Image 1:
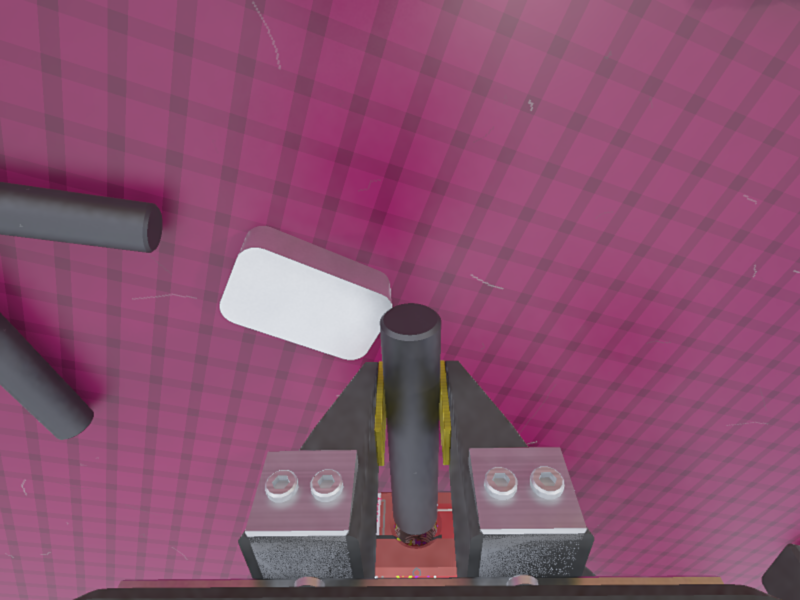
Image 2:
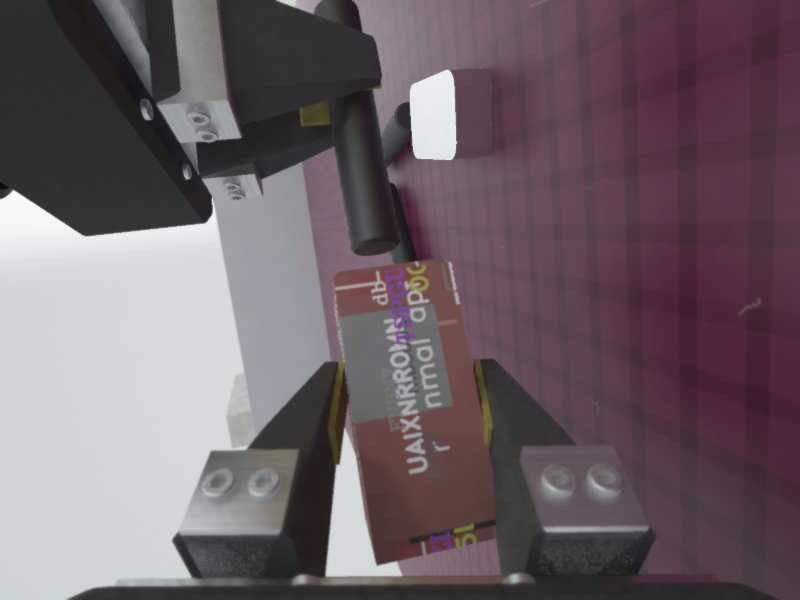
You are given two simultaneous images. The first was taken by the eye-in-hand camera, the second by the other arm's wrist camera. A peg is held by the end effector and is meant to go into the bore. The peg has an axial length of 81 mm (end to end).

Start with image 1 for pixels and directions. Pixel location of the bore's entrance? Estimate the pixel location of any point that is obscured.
(415, 523)
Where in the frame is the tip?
(415, 514)
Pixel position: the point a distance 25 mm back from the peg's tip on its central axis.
(414, 467)
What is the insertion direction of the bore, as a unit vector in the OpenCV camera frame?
[0.03, 0.83, 0.56]
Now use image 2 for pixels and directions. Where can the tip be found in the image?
(375, 248)
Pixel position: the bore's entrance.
(391, 279)
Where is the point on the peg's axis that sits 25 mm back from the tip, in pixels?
(362, 171)
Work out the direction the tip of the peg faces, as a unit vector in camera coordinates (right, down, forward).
[0.17, 0.97, -0.18]
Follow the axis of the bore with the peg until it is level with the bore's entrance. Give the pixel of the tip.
(381, 280)
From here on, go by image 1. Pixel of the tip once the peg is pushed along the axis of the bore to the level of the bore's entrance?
(415, 531)
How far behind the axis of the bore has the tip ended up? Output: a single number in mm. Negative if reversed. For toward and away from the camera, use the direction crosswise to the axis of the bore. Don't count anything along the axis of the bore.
-3.0
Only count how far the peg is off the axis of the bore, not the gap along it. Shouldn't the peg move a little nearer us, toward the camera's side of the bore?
No
